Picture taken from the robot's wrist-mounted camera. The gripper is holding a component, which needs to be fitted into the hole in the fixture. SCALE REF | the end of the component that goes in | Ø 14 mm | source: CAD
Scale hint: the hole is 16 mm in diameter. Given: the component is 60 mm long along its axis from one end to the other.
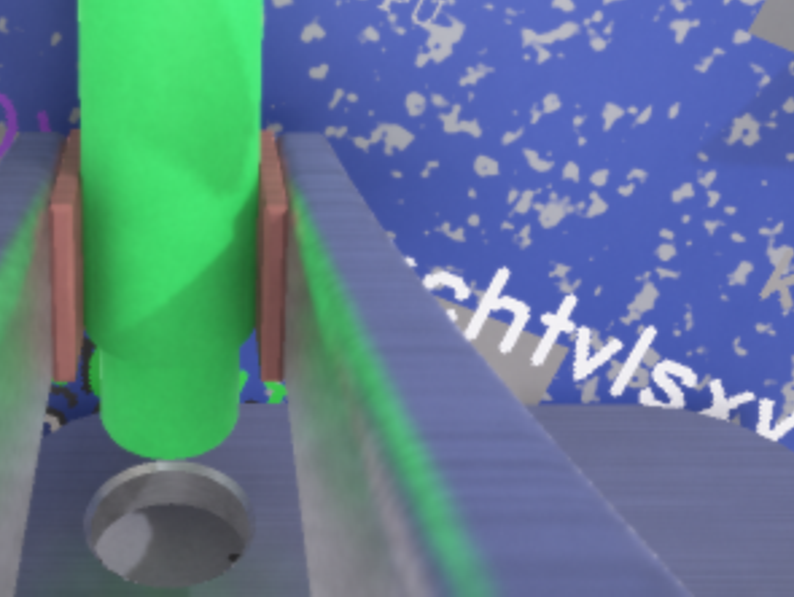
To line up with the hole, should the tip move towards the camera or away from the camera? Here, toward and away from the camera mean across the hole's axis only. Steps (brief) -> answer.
Tip at (169, 414), hole at (170, 519)
Gap along the axis ≈ 9.7 mm
Pushed straight in, it lands at (169, 497)
Its miss has a component of 21.7 px away from the camera
Scale that way ≈ 7.12 px/mm
Offset = 21.7 / 7.12 = 3.0 mm
Answer: towards

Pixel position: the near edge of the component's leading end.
(169, 459)

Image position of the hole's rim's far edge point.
(170, 465)

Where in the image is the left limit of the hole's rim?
(90, 520)

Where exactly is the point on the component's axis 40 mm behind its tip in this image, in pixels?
(170, 37)

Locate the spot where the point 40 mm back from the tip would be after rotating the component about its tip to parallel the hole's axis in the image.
(170, 37)
